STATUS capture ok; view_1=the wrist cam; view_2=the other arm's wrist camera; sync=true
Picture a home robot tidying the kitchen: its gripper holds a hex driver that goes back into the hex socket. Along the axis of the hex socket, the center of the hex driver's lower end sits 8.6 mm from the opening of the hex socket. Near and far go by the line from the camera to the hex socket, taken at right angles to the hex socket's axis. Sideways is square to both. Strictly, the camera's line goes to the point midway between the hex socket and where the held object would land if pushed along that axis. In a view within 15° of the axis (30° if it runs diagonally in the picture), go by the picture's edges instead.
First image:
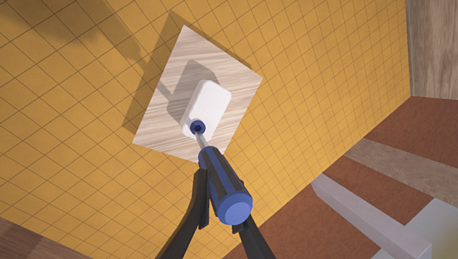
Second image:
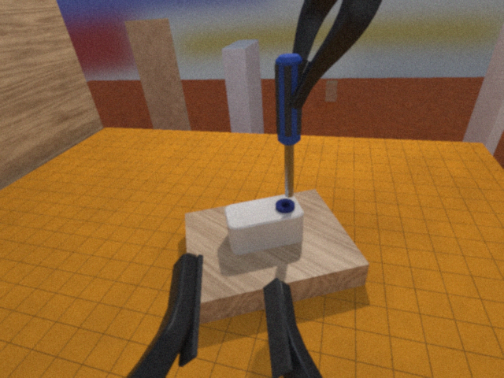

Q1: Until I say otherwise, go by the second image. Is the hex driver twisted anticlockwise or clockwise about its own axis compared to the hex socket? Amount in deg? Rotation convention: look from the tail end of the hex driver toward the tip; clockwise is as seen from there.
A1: Hard to tell from this view: somewhere between 20° clockwise and 15° anticlockwise. A closer look or another angle would help.
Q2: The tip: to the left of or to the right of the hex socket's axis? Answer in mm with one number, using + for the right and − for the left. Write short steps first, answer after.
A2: Tip at (289, 195), hex socket at (285, 204)
Gap along the axis ≈ 8.6 mm
Pushed straight in, it lands at (289, 202)
Its miss has a component of 4.3 px to the right
Scale that way ≈ 1.01 px/mm
Offset = 4.3 / 1.01 = 4.3 mm
Final answer: +4.3
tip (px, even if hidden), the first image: (198, 134)
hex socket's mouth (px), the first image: (198, 128)
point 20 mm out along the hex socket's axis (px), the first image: (201, 133)
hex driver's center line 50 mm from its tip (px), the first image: (206, 151)
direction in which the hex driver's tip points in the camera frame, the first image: [-0.33, -0.30, 0.90]
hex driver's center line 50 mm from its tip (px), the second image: (289, 150)
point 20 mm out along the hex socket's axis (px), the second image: (284, 187)
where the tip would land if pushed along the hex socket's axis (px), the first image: (197, 132)
